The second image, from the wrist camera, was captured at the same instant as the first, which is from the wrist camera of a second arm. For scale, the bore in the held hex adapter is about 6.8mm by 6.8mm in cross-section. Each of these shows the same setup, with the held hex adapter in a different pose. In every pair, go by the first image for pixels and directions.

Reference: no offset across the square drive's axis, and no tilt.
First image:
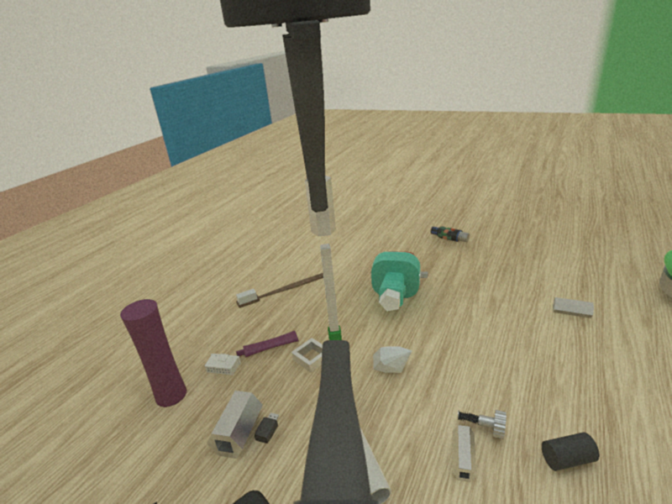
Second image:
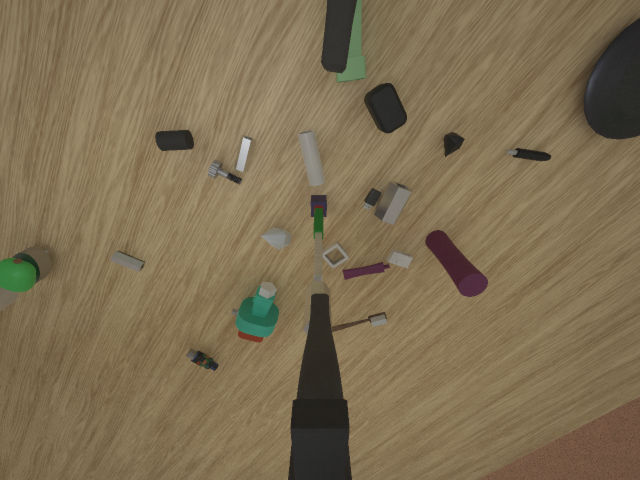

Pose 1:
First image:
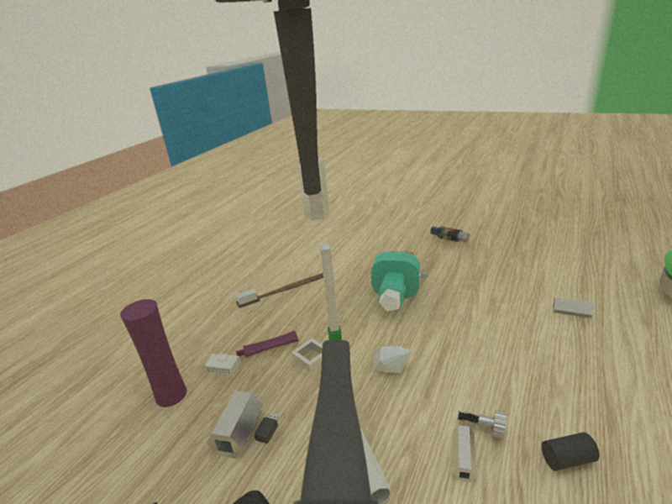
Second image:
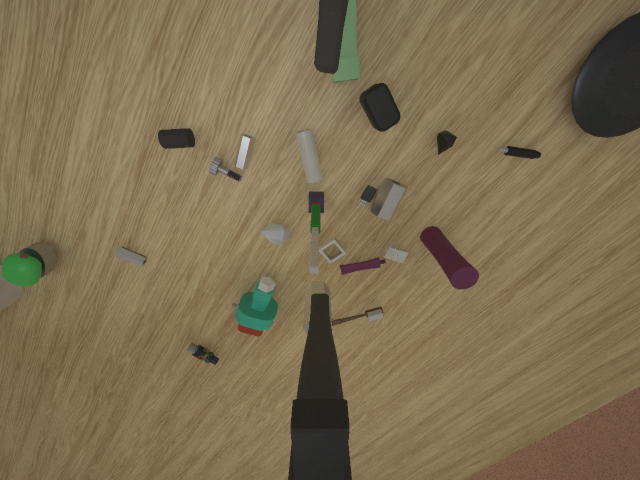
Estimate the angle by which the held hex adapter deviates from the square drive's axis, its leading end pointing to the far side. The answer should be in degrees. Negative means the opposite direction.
0

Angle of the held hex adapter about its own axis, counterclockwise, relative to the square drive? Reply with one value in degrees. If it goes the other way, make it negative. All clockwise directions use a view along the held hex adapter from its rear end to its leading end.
0
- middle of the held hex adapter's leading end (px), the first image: x=317, y=215
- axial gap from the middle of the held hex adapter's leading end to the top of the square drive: 21.4 mm

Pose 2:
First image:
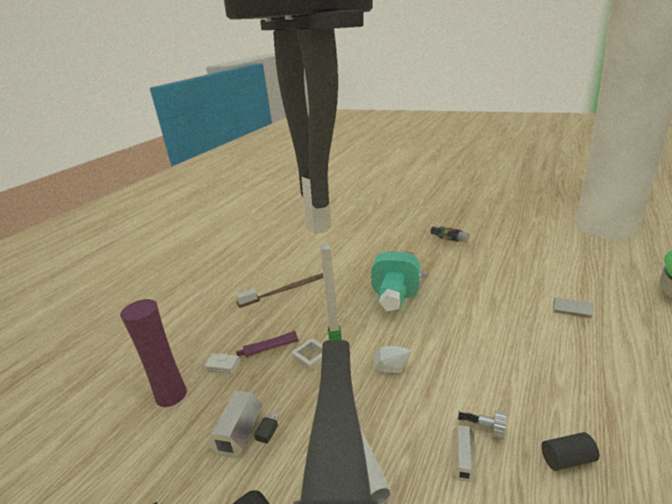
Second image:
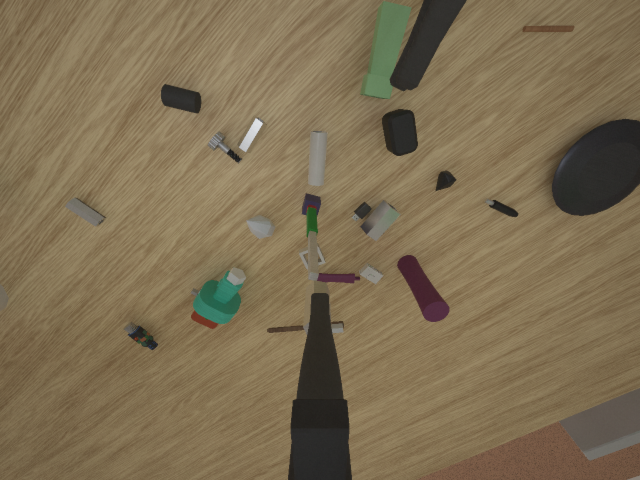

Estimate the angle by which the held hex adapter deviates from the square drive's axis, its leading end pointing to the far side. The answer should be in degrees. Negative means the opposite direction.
-1

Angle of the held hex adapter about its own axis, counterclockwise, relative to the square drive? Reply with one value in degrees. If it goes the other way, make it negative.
+4
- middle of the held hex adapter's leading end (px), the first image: x=318, y=228
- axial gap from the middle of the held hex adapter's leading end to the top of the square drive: 12.7 mm

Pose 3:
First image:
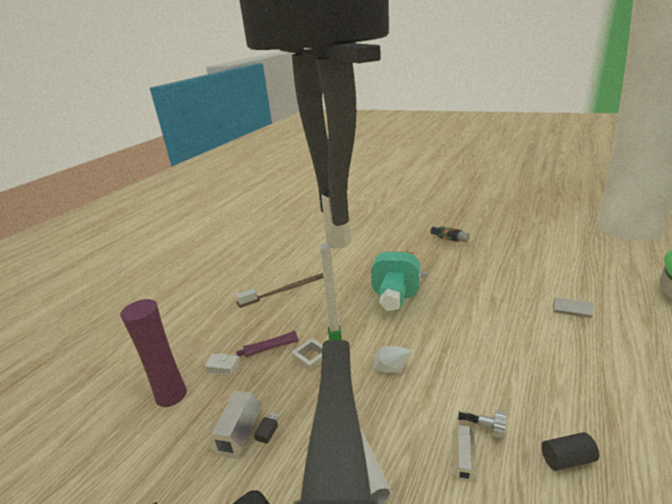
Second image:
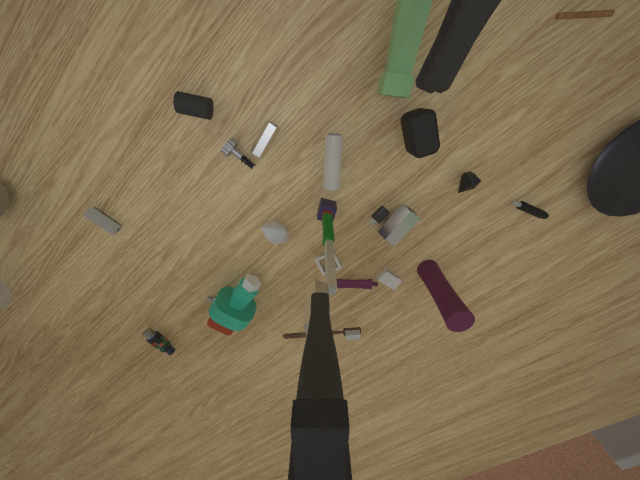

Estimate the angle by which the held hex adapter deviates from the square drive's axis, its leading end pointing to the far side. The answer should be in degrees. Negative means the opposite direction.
0

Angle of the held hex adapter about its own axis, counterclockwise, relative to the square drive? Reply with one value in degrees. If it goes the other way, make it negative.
-5
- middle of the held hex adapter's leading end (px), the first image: x=338, y=243
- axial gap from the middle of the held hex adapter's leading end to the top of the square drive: 0.2 mm

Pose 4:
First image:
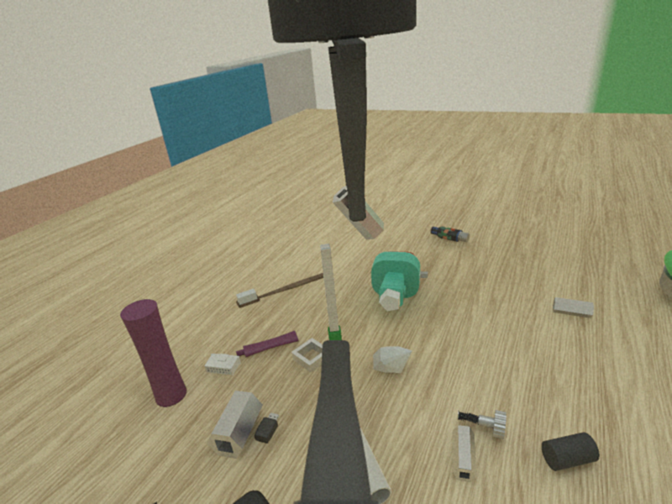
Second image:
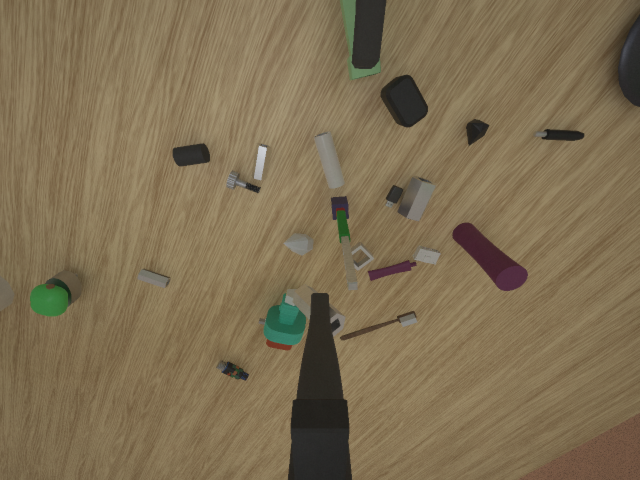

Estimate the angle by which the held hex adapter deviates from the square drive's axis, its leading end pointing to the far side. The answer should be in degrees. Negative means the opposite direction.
+5

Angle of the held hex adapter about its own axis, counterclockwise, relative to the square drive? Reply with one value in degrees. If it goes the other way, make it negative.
+13
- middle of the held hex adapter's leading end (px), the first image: x=375, y=231
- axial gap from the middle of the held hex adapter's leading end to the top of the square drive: 6.0 mm
